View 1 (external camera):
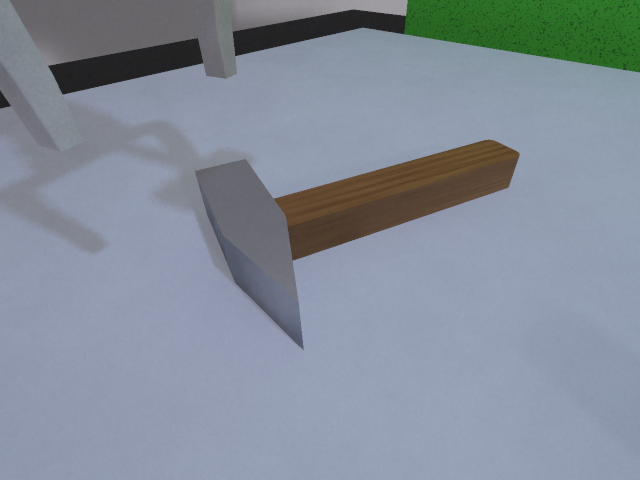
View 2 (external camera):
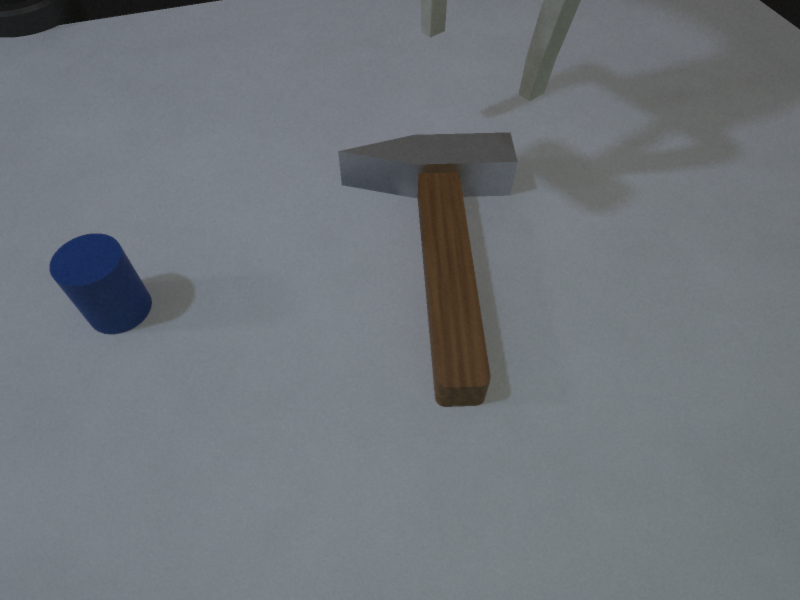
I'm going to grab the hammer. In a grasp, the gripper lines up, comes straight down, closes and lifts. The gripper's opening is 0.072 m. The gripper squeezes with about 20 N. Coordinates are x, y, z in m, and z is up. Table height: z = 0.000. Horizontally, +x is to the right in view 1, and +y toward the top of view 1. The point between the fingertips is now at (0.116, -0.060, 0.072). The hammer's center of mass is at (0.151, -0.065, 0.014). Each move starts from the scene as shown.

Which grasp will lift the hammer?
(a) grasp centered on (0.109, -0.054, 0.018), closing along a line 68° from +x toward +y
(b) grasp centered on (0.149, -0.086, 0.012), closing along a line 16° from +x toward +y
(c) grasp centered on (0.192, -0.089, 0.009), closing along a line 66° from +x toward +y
(b)

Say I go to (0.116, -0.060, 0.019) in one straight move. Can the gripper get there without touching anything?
No

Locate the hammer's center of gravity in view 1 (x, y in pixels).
(262, 225)

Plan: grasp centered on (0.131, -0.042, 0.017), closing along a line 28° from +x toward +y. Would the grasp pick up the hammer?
Yes.

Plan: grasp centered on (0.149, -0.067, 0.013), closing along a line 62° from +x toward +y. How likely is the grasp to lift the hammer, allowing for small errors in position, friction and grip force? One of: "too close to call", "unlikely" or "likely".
too close to call

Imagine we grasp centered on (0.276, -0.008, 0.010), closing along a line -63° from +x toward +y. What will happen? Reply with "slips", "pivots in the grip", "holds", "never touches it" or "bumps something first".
pivots in the grip
